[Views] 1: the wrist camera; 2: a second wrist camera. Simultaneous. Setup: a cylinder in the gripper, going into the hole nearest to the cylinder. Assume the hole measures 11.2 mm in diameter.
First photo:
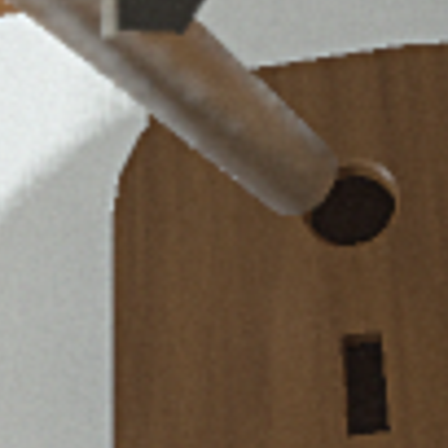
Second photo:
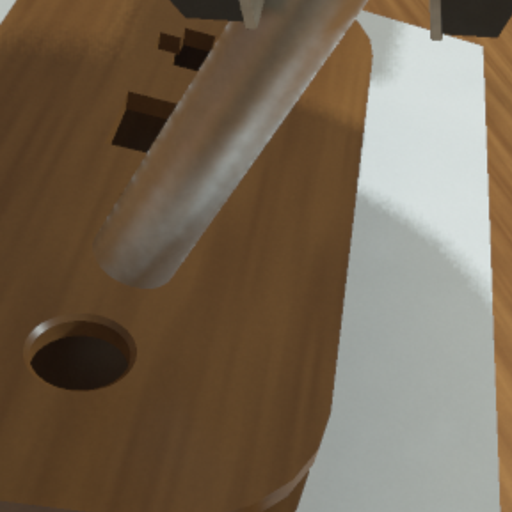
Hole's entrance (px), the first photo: (350, 202)
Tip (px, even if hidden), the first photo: (302, 179)
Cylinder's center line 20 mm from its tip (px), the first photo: (210, 99)
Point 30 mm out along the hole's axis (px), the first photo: (309, 69)
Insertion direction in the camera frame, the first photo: [0.20, 0.36, 0.91]
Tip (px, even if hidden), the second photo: (131, 261)
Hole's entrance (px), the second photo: (81, 351)
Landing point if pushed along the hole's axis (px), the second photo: (121, 337)
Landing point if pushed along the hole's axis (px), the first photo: (321, 230)
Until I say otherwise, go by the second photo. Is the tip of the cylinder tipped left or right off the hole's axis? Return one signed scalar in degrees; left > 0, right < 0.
+17
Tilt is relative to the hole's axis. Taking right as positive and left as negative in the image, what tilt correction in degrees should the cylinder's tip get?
17°
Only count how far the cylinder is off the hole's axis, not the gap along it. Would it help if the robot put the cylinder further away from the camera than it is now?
No
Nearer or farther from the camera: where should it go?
nearer
